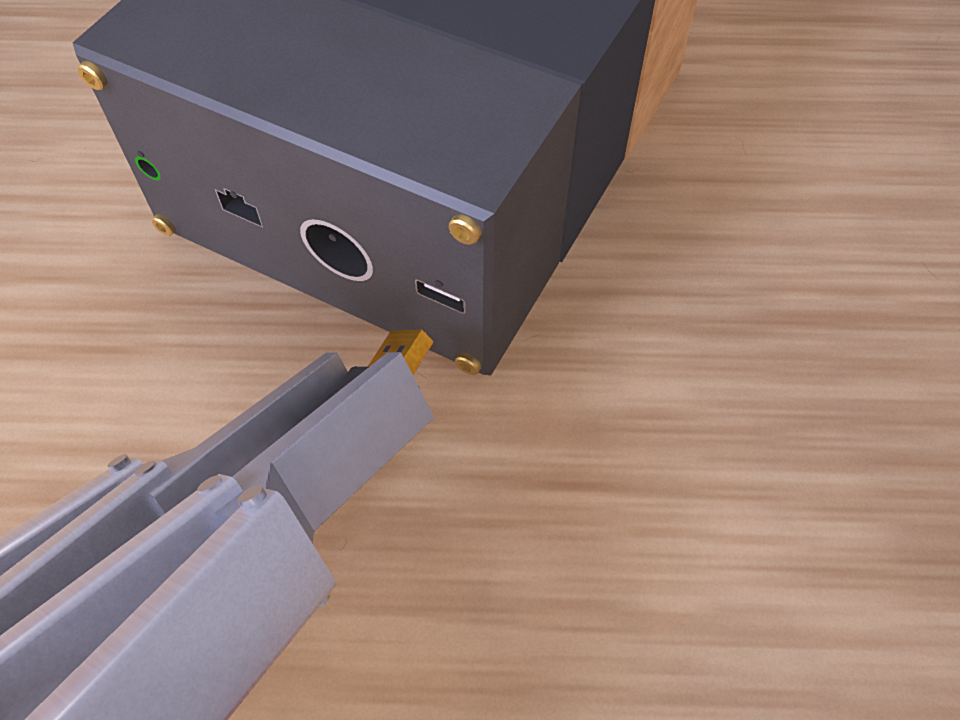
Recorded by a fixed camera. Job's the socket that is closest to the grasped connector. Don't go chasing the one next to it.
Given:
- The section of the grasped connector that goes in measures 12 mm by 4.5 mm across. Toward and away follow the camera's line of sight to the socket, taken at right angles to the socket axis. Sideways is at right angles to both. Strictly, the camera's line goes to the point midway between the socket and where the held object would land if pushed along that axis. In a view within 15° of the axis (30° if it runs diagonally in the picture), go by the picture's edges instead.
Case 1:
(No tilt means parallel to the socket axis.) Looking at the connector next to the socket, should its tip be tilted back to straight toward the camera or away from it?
Its tip should be tilted back away from the camera.
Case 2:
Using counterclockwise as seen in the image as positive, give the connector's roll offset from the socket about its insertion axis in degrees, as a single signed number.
39
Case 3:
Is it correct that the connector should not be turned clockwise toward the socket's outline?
No
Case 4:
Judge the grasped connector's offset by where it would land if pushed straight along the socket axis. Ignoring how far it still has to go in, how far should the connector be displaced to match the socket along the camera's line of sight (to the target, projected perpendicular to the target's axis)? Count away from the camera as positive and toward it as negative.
+0.9 mm
